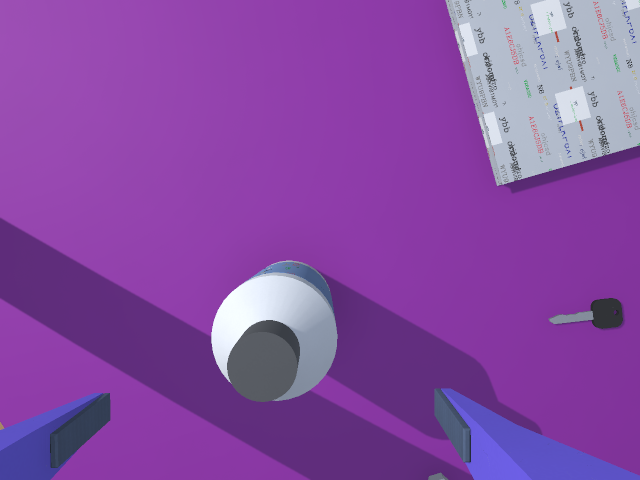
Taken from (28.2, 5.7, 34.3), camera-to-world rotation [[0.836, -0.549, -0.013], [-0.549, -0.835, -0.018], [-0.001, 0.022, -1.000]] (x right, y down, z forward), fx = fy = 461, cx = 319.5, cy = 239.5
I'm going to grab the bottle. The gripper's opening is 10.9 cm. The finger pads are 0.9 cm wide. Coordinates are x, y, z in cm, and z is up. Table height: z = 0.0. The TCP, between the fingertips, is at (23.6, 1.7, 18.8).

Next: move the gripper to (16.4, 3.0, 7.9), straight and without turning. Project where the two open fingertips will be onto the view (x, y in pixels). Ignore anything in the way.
(80, 383) and (269, 380)

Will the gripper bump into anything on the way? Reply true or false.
true
